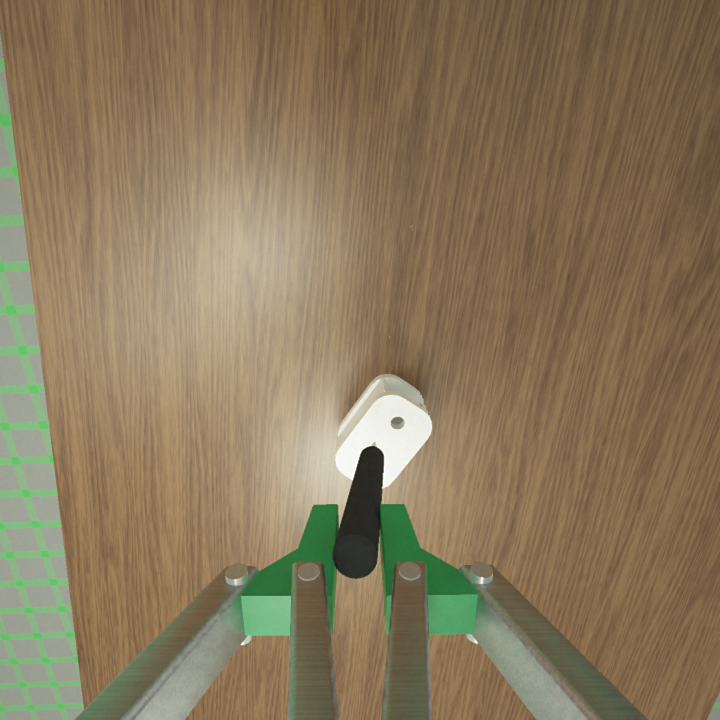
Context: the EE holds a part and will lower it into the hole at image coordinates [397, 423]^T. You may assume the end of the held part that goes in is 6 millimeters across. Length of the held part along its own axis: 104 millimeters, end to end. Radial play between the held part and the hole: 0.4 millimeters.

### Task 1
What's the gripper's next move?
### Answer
Swing the part's back end 3 deg right and 14 deg to the far side, pivoting on its tip. Shift the part 11.8 mm right and 5.1 mm to the near side. Then guide it straight in.
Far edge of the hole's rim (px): (398, 429)
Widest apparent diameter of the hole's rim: 14 px
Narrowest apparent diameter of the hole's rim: 13 px
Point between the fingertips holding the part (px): (359, 520)
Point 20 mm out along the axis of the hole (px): (401, 443)
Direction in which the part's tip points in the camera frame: [0.08, -0.06, 1.00]
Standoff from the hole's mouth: 6.6 mm
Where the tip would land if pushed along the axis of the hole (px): (374, 436)
